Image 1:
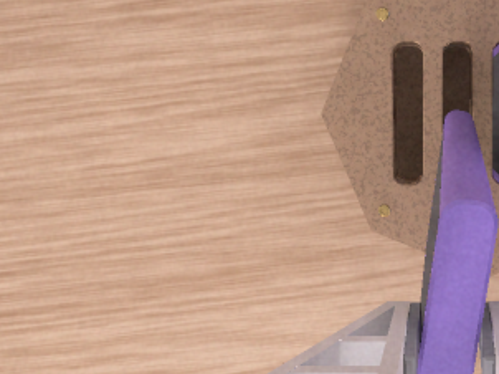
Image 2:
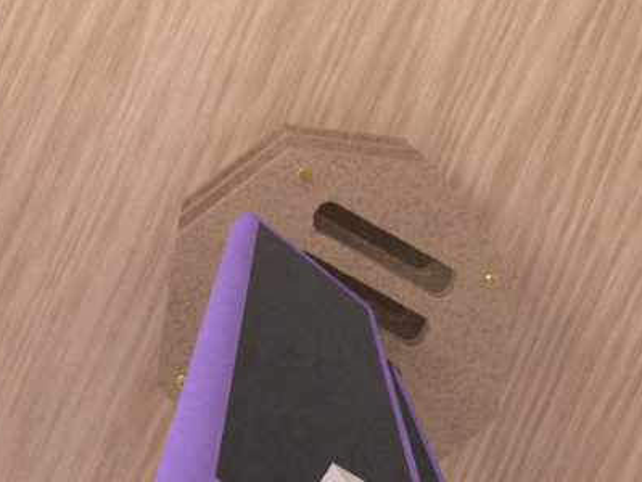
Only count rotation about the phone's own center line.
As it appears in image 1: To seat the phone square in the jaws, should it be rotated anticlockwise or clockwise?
anticlockwise
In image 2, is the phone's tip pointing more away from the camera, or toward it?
away
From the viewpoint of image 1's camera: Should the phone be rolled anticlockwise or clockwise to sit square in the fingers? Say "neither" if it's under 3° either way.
anticlockwise
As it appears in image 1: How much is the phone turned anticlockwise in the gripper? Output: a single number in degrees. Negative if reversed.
-9
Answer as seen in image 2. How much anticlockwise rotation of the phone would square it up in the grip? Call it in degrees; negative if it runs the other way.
9
